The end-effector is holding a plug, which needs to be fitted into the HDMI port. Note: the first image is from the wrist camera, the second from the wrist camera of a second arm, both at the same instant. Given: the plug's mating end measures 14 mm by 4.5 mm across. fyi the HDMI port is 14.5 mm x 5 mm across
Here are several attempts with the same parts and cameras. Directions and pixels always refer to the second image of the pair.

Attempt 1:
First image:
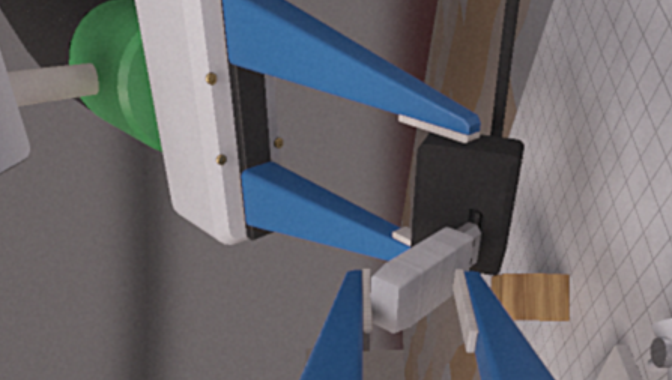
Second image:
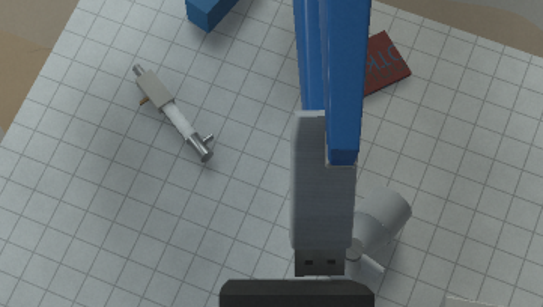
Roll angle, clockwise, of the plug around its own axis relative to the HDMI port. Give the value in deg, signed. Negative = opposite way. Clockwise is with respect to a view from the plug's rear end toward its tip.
0.0
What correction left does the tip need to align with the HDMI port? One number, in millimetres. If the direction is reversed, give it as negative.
+3
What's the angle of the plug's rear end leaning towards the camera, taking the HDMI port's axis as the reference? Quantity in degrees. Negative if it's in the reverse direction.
+20.9
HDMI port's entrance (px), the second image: (306, 280)

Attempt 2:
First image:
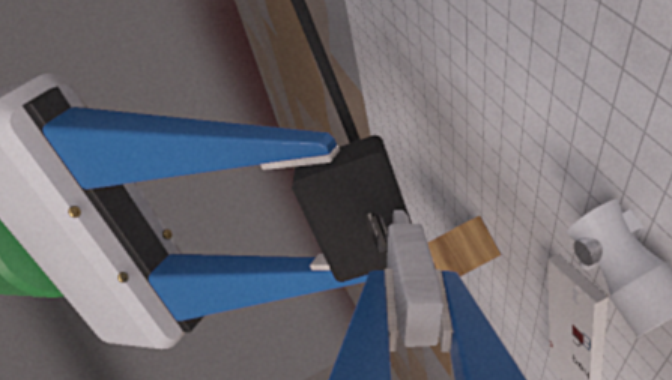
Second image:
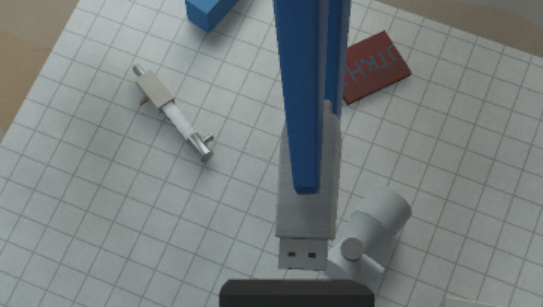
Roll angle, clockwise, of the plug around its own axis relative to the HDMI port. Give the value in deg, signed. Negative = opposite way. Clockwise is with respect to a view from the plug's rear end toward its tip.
+20.1
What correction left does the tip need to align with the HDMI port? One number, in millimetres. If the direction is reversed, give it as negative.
-1
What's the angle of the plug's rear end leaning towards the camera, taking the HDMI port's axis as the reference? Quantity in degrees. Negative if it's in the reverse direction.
-2.7
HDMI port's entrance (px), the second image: (306, 280)

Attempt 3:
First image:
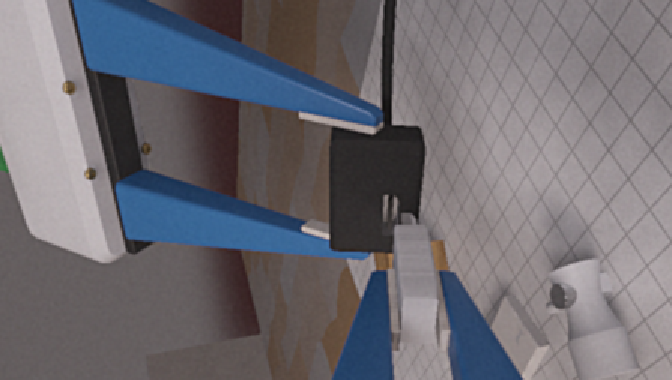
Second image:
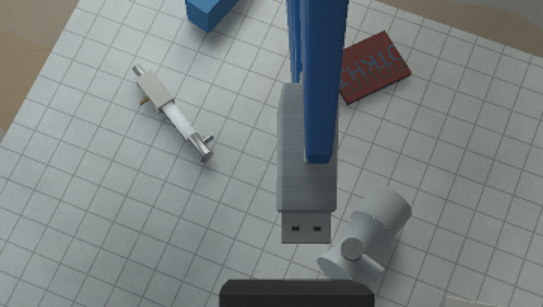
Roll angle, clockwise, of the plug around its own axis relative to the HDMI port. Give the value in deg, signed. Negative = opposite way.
-1.6
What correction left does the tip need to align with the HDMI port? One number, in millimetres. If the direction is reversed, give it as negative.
0
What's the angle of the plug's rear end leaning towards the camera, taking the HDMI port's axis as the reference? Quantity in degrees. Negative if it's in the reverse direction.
0.0
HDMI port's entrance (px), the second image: (306, 280)

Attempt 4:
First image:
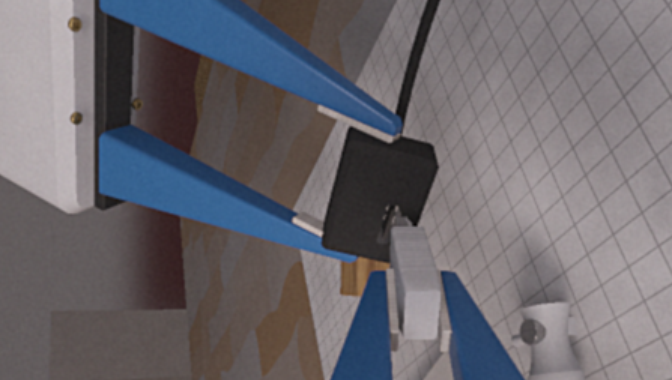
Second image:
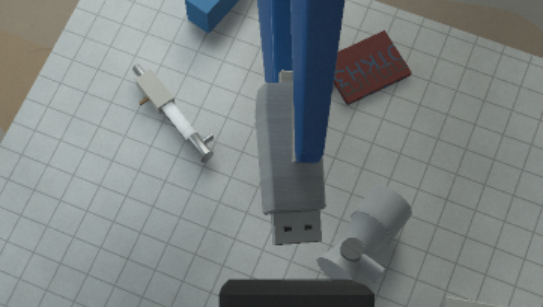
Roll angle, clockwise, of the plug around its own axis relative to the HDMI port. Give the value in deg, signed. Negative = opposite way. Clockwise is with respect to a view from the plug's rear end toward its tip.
-14.3
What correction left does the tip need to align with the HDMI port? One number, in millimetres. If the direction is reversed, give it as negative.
-3
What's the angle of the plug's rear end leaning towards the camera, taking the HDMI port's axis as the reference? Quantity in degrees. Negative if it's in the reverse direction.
-0.8
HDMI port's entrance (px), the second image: (306, 280)

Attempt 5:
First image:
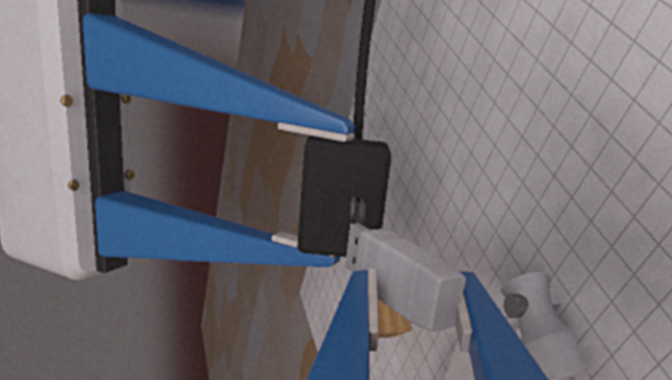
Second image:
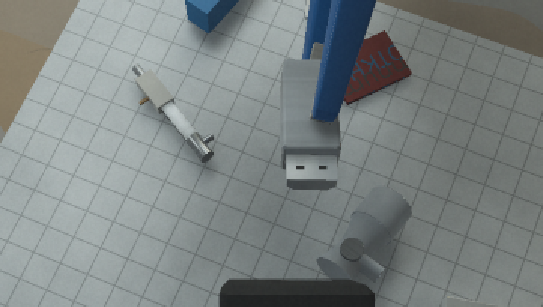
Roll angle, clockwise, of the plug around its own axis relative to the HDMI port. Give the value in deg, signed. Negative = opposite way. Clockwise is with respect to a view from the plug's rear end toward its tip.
+0.2
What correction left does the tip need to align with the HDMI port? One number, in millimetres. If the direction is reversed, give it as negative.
+1
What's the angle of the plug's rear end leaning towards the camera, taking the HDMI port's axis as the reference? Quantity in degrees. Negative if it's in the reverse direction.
-32.9
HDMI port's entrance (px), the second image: (306, 280)
